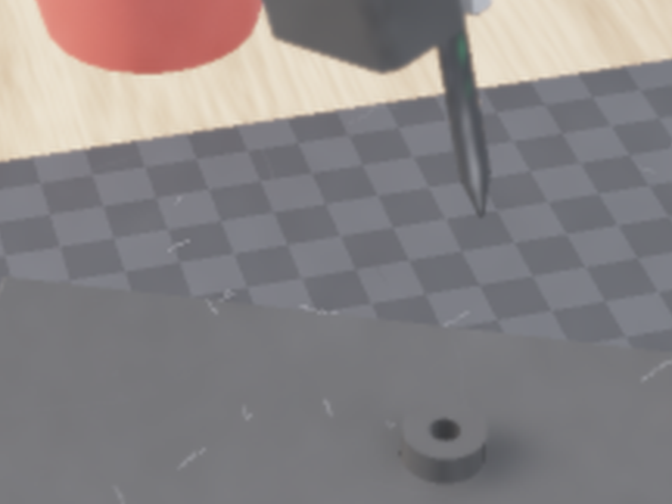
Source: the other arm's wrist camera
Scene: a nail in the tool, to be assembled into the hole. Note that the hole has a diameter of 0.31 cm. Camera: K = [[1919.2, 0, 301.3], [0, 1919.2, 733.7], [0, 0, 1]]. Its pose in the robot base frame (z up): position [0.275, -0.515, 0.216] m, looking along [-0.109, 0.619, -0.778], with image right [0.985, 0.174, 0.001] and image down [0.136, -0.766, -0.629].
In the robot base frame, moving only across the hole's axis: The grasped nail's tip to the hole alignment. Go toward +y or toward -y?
+y
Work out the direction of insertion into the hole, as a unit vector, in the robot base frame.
[0.00, 0.00, -1.00]
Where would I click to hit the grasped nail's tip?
(481, 217)
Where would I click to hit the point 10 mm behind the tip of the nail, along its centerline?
(463, 109)
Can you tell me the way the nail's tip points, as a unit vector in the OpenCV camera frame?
[0.21, 0.68, 0.71]
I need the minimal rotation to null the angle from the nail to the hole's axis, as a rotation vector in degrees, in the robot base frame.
[2, 13, 0]
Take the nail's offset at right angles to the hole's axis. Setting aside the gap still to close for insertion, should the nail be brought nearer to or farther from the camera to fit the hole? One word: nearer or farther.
farther
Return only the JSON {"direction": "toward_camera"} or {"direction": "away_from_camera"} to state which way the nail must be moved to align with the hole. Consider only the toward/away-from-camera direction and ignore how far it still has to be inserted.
{"direction": "away_from_camera"}
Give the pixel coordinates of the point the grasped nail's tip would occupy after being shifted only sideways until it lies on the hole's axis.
(462, 206)
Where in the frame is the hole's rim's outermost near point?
(443, 440)
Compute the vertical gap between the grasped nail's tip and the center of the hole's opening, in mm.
25
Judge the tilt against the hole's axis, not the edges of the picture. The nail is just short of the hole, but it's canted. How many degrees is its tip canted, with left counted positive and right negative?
-13°
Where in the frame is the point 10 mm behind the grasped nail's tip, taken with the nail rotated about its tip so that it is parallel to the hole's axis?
(491, 112)
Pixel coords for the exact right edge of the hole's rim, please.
(461, 431)
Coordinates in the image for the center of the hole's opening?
(444, 429)
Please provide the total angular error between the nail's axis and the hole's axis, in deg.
13
